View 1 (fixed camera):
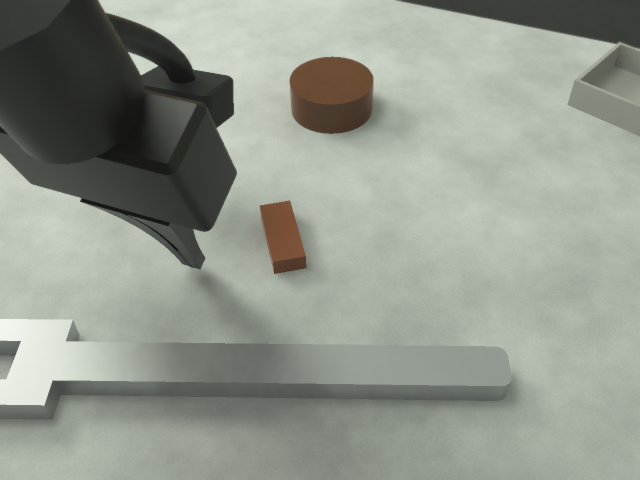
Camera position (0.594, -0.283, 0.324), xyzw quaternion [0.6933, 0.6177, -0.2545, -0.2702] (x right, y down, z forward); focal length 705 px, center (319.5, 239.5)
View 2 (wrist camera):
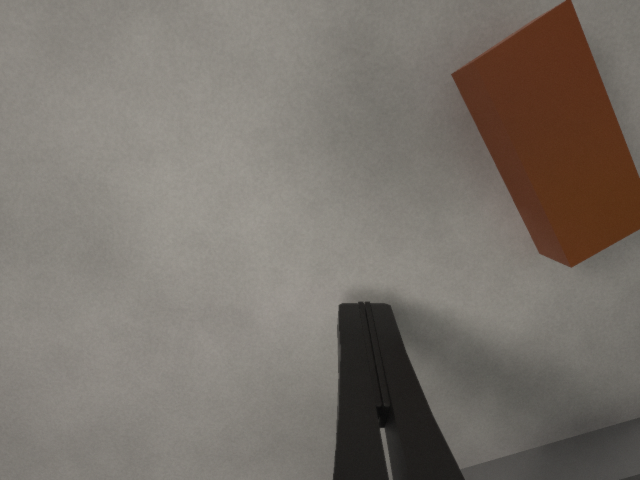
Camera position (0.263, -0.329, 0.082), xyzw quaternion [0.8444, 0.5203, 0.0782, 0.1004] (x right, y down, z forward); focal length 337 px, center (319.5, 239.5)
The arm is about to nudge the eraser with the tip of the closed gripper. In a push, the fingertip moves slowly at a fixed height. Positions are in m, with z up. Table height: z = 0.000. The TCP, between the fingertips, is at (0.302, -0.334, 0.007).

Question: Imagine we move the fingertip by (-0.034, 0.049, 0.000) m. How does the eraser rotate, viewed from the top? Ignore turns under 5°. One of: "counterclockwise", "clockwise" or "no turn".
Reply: clockwise

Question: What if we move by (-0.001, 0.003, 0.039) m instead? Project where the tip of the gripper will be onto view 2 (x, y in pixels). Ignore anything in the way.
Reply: (423, 434)
